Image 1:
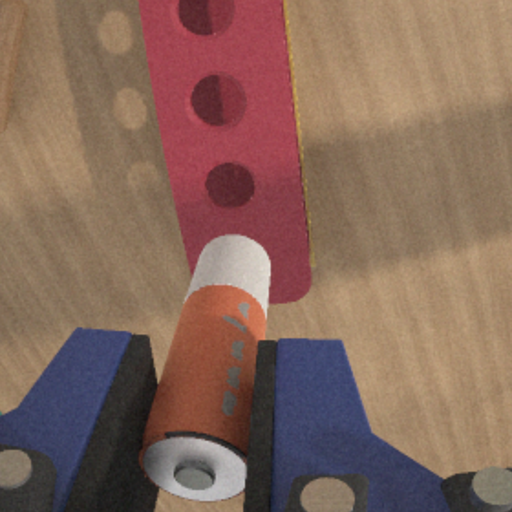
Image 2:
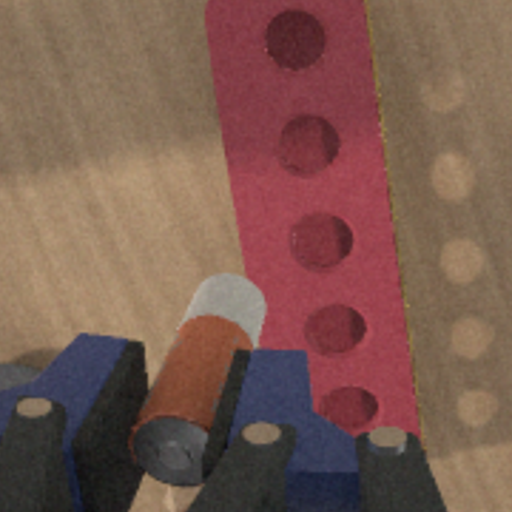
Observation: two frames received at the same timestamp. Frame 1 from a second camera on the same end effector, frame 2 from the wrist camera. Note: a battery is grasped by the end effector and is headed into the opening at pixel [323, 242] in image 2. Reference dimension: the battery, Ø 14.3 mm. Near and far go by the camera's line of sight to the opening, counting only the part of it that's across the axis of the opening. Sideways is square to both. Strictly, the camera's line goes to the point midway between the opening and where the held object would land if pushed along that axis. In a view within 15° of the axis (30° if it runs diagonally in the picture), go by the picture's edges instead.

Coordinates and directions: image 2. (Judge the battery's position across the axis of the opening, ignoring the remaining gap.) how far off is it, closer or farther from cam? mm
closer, 12.5 mm
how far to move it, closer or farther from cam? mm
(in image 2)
farther, 12.5 mm
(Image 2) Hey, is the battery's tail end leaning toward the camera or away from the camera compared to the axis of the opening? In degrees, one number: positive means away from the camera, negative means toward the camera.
0
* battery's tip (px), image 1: (234, 266)
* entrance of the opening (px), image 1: (215, 102)
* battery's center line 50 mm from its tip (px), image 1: (195, 471)
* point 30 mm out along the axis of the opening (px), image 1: (197, 126)
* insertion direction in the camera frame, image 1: [-0.04, -0.39, 0.92]
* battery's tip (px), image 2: (230, 304)
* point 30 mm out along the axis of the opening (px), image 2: (317, 287)
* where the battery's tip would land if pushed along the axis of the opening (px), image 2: (272, 189)
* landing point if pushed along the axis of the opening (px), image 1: (259, 151)
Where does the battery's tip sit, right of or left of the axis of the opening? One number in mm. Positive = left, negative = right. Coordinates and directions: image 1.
-19.5
